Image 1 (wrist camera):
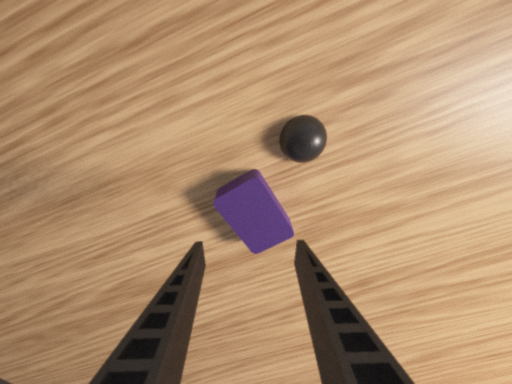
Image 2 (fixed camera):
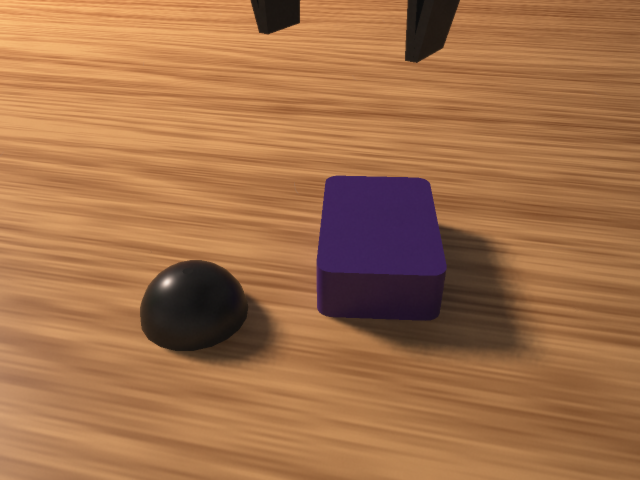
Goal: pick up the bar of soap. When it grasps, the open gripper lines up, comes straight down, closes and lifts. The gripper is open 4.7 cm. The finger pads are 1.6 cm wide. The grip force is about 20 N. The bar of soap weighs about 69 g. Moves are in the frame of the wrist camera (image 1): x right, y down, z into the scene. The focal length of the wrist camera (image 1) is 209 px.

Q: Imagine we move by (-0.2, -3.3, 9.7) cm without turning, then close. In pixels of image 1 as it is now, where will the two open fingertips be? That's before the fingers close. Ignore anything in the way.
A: (226, 190) and (274, 190)

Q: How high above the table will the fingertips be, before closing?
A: 0.6 cm

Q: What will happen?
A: A finger hits the bar of soap on the way in.

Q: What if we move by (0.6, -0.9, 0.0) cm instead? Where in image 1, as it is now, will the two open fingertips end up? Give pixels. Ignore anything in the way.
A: (216, 235) and (307, 234)

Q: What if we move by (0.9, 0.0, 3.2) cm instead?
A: (229, 239) and (299, 238)

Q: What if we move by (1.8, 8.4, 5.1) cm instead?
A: (244, 344) and (306, 342)

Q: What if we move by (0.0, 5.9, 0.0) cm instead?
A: (204, 368) and (295, 365)

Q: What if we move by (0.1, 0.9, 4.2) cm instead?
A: (220, 249) and (285, 248)

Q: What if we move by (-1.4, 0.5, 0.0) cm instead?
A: (176, 263) and (267, 262)

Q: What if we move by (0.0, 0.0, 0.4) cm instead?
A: (206, 251) and (293, 249)

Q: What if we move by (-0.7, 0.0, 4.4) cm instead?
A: (209, 235) and (273, 234)
